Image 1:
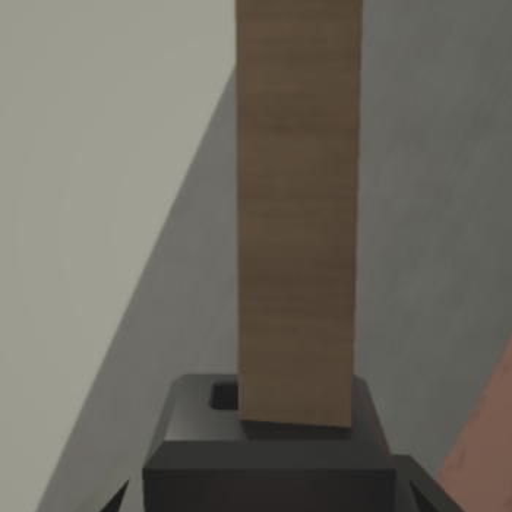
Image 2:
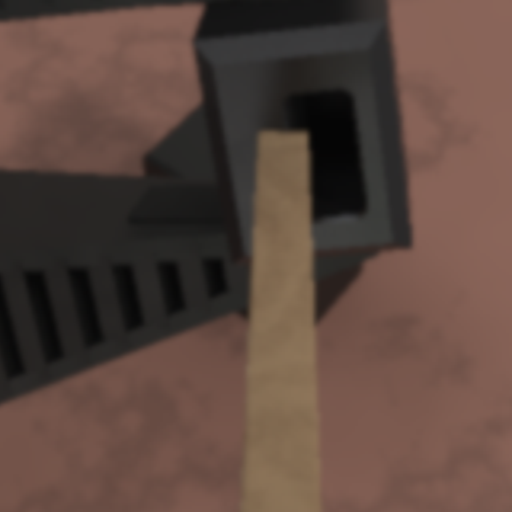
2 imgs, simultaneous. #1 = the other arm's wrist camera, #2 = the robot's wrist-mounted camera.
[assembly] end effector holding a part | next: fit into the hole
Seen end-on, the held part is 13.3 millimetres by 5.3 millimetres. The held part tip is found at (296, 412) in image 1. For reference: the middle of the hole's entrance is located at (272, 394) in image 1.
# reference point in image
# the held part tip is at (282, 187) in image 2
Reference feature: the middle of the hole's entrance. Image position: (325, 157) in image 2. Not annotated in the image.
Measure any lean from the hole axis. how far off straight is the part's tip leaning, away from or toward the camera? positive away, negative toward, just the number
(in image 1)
-3°
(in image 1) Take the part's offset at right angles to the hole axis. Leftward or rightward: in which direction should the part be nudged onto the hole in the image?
Leftward
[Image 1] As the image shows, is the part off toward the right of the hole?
Yes
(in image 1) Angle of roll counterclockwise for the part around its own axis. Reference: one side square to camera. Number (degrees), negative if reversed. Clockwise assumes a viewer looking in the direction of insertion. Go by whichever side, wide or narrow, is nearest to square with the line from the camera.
-5
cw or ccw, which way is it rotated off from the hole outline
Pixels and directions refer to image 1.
cw
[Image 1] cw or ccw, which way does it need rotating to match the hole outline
ccw
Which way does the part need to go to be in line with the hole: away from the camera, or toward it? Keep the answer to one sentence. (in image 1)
It needs to go away from the camera.
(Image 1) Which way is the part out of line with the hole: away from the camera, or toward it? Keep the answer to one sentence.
It is out of line toward the camera.
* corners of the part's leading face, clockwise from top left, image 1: (246, 399), (352, 406), (352, 427), (237, 419)
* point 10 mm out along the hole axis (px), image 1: (272, 321)
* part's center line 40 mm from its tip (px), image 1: (299, 69)
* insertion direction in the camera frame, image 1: [0.00, 0.98, 0.22]
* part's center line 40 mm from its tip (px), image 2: (281, 411)
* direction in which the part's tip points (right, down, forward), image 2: [0.01, -0.39, 0.92]
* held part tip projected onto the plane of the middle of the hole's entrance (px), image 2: (282, 185)
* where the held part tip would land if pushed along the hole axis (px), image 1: (296, 415)
